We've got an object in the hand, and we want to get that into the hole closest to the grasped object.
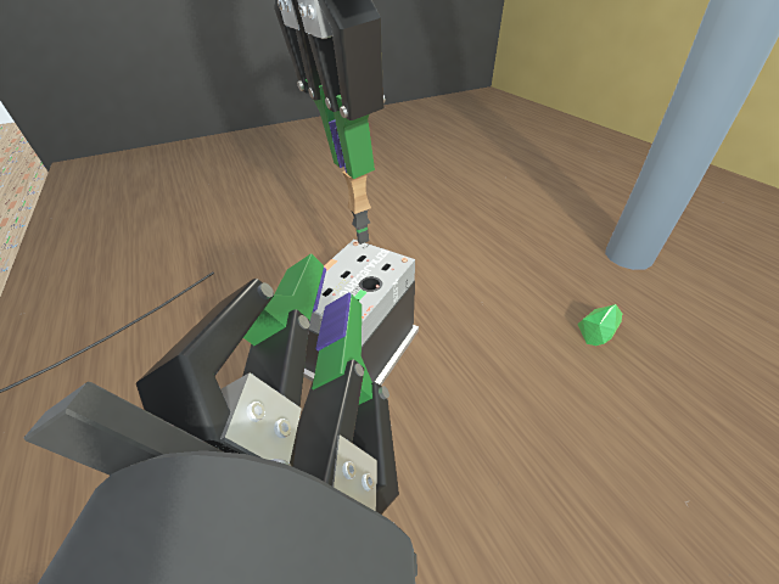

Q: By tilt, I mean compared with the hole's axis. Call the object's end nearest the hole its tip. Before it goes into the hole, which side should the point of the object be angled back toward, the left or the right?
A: It should be angled back toward the left.

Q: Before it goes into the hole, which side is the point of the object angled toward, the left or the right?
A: It's angled toward the right.

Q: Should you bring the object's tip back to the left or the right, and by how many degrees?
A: The left, 2°

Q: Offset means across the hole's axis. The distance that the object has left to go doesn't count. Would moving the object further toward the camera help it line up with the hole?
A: No

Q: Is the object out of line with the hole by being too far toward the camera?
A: Yes

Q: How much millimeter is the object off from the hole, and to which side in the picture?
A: 2.0 mm to the right

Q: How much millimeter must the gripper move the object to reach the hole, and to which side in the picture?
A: 2.0 mm to the left

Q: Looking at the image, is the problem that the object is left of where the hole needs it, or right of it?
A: It's right of it.
